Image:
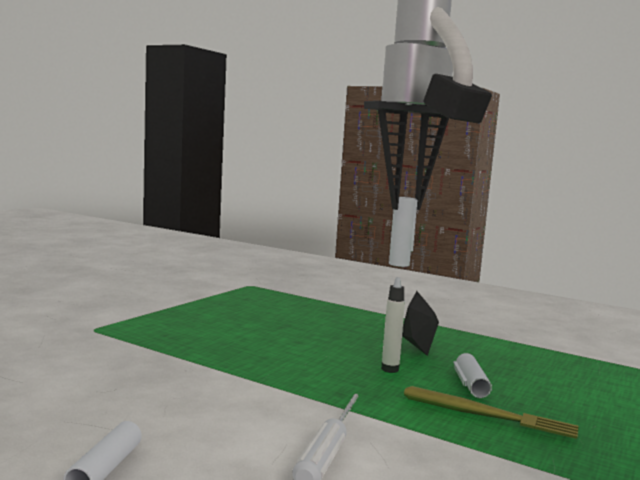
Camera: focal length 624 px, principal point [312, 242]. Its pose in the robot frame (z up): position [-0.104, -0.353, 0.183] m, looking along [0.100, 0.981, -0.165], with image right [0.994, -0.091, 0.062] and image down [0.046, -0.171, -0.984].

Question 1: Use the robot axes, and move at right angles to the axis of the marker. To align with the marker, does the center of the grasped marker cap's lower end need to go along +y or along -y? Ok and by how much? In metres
Unclear from this view: somewhere between 0.0050 m -y and 0.0070 m +y. I'd look again from closer, or from another side.
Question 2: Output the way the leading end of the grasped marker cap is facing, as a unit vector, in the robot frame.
[0.00, 0.00, -1.00]
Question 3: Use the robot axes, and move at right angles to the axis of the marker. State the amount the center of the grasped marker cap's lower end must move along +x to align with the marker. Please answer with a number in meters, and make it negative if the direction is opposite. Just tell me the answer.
0.0000
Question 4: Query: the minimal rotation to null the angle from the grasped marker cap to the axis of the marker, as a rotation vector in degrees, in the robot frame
[0, 0, 0]
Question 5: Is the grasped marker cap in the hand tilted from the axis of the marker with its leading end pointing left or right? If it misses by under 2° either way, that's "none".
none
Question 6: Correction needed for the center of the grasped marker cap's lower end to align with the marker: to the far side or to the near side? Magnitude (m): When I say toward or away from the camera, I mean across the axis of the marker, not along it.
Can't tell exactly from this view: probably between 0.0090 m to the near side and 0.0080 m to the far side. I'd look again from closer, or from another side.
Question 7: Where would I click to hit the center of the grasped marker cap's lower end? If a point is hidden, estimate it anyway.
[399, 264]
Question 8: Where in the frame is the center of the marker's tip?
[398, 277]
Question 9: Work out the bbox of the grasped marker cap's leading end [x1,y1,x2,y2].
[389, 262, 409, 266]
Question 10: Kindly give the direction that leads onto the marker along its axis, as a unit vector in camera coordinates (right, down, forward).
[-0.06, 0.98, 0.17]
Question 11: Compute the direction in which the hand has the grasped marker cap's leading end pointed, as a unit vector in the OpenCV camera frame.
[-0.06, 0.98, 0.17]
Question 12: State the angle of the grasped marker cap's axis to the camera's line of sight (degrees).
79°
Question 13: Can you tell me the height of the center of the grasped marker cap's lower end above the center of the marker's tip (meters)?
0.0116 m
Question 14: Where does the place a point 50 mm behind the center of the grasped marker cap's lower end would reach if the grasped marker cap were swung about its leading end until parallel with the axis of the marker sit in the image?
[404, 206]
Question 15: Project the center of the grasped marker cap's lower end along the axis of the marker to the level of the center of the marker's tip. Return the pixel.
[398, 277]
